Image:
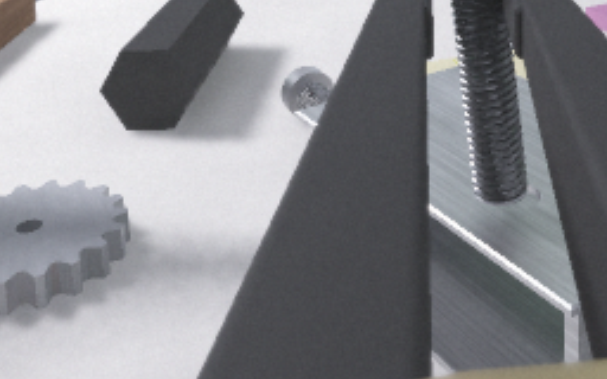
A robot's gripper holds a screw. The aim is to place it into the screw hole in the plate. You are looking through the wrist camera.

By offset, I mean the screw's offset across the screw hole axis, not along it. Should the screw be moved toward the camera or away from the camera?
away from the camera
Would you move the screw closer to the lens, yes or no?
No
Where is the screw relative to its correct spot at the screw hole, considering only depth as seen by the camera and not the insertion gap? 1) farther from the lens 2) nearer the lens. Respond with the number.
2
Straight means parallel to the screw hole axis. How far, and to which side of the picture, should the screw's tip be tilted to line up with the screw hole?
5° to the left
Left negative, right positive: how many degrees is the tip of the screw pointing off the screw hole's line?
5°
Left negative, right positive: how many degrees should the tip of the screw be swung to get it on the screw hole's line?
-5°
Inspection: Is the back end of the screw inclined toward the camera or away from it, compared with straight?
The back end is inclined 4° toward the camera.
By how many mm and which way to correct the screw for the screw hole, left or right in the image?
2 mm right
